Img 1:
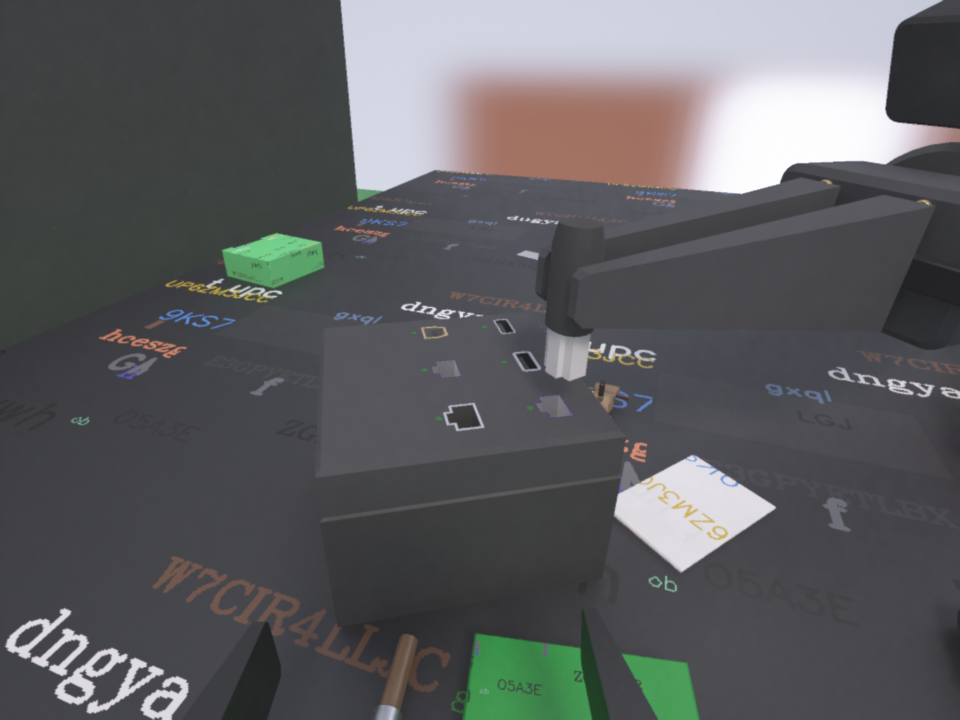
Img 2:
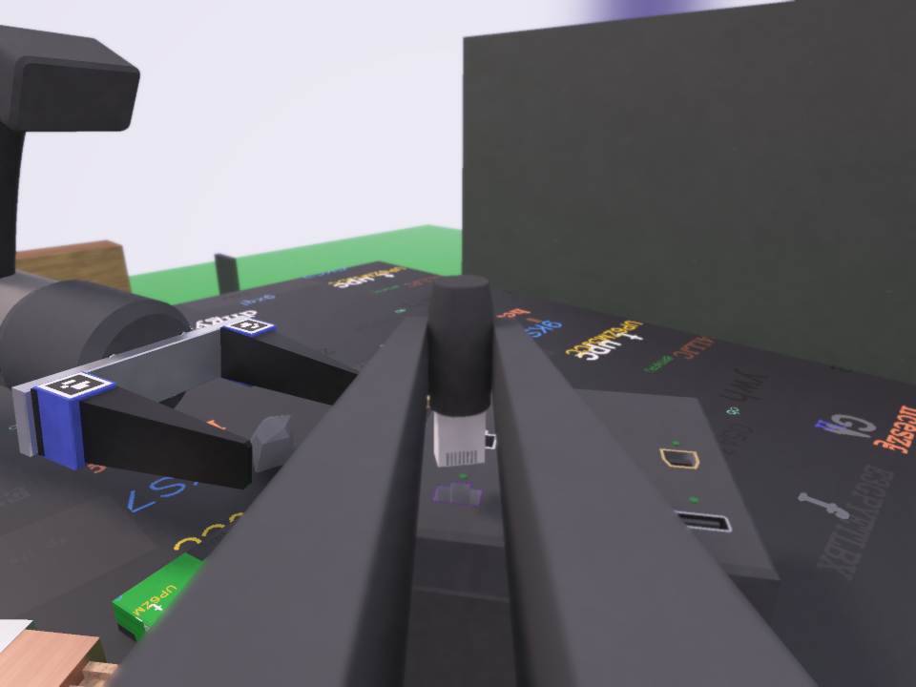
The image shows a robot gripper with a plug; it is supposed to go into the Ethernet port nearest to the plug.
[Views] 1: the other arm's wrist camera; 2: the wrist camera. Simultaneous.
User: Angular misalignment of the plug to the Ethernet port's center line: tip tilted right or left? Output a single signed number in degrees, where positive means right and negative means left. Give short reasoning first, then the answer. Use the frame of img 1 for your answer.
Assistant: Tip at (564, 370)
30 mm back along its center line: (574, 278)
If it were straight, that would be at (574, 279)
The difference has a component of 0.1 px right
At about 3.59 px/mm, that's 0.1 / 3.59 = 0.0 mm
Its rear end leans asin(0.0 / 30) = 0° that way
Final answer: 0
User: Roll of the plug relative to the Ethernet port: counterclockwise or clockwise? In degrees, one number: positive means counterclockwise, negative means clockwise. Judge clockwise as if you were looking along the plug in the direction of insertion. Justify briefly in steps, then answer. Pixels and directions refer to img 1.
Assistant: Across its tip, its midline runs from (553, 374) to (574, 367)
Matched to the Ethernet port, that would run from (550, 372) to (577, 369)
So it's rolled about 21° counterclockwise
Final answer: 21
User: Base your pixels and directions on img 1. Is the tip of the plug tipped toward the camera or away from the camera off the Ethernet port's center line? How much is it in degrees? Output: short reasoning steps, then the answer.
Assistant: Tip at (564, 370)
30 mm back along its center line: (574, 278)
If it were straight, that would be at (574, 279)
The difference has a component of 0.3 px away from the camera
At about 1.22 px/mm, that's 0.3 / 1.22 = 0.2 mm
Its rear end leans asin(0.2 / 30) = 0° that way
Final answer: 0°
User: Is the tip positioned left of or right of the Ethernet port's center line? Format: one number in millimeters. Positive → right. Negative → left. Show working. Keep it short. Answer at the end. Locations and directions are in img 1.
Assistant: Tip at (564, 370), Ethernet port at (555, 406)
Gap along the axis ≈ 12.4 mm
Pushed straight in, it lands at (560, 404)
Its miss has a component of 5.1 px right
Scale that way ≈ 3.17 px/mm
Offset = 5.1 / 3.17 = 1.6 mm
Final answer: 1.6
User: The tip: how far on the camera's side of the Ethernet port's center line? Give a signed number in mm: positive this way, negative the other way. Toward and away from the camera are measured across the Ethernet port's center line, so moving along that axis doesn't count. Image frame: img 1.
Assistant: -1.5
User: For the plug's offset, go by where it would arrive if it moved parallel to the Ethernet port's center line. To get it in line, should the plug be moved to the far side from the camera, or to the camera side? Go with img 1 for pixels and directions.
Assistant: To the camera side, 1.5 mm.
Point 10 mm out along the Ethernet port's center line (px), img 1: (558, 379)
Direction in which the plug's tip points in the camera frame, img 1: [-0.01, 0.88, 0.48]
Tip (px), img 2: (459, 458)
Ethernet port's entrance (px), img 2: (457, 495)
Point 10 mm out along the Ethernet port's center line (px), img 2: (457, 462)
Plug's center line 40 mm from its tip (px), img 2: (460, 306)
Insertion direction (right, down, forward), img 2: [0.00, 0.94, 0.35]
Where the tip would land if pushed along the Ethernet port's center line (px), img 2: (458, 500)
